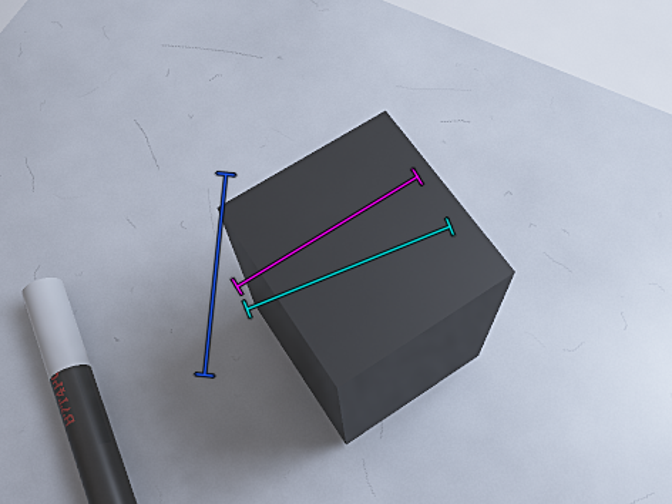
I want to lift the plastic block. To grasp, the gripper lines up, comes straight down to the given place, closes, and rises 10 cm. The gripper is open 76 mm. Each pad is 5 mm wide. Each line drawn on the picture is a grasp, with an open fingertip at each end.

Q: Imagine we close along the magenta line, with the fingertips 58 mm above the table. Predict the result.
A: It's held firmly, and lifts cleanly.
